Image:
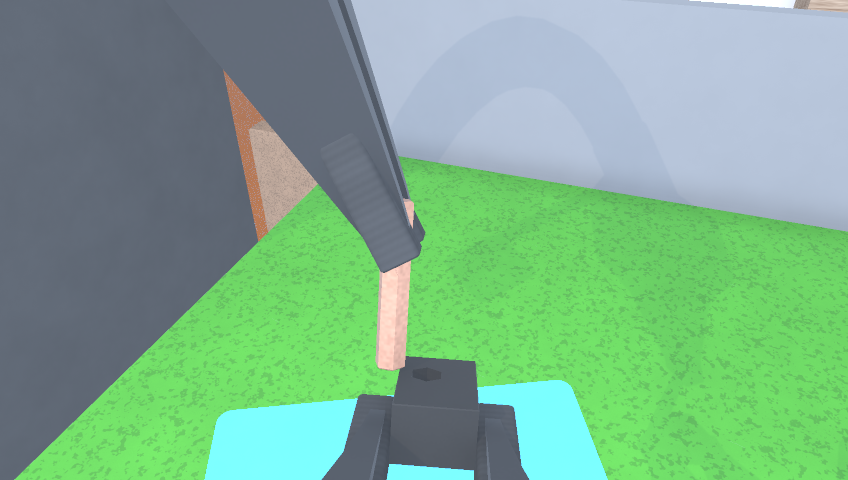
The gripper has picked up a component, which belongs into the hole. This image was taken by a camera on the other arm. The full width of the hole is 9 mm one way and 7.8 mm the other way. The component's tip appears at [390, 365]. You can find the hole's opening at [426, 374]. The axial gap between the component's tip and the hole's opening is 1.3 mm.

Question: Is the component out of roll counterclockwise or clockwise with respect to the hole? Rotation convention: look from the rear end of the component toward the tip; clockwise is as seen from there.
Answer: Counterclockwise
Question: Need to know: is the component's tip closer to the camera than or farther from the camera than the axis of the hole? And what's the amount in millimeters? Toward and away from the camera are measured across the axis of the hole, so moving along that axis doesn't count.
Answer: 2 mm farther
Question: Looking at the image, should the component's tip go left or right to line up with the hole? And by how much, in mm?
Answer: 10 mm right
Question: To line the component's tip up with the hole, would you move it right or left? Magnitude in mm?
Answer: 10 mm right
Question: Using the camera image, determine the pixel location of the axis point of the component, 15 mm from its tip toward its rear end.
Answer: [392, 313]
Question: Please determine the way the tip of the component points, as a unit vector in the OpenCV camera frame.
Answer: [-0.06, 0.98, 0.21]
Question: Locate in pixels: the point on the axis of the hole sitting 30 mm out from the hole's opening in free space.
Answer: [433, 267]
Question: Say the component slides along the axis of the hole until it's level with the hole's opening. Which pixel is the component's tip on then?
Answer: [389, 369]
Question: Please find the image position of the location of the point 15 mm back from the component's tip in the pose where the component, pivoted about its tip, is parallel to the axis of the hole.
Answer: [392, 313]
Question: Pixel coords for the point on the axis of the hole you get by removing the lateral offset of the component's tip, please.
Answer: [426, 369]
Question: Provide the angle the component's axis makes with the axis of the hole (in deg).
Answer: 0
